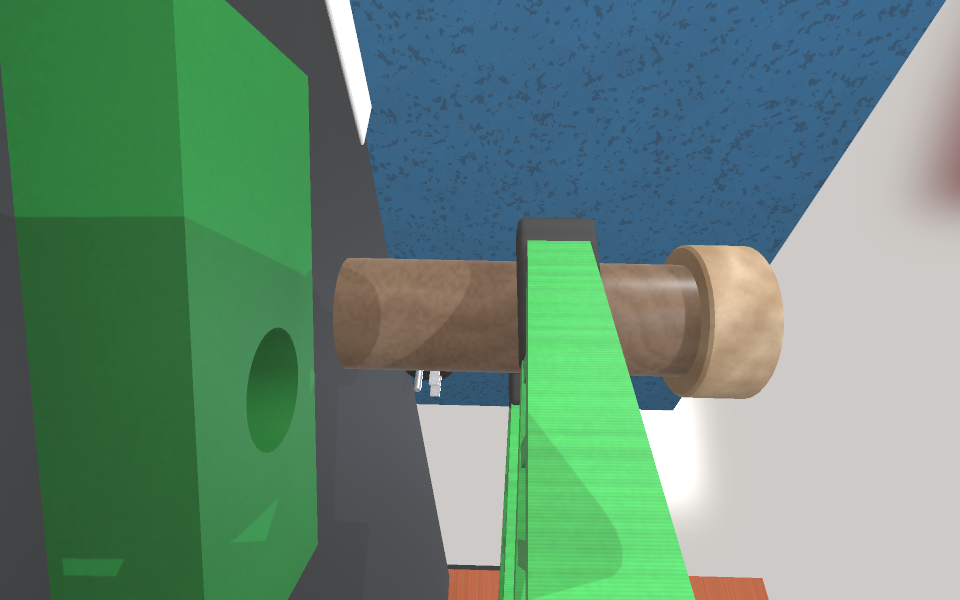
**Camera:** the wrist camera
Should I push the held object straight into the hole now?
No. Move the held object 13 mm down in the image and 6 mm toward the camera. Then guide it straight in.
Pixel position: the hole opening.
(275, 388)
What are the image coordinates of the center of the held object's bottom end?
(349, 313)
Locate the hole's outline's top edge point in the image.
(279, 327)
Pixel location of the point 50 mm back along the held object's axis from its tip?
(636, 319)
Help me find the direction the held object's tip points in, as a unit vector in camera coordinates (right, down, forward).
[-1.00, -0.02, 0.01]
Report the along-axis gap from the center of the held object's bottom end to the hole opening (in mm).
10 mm
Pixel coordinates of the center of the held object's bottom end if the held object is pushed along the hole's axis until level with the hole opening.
(294, 312)
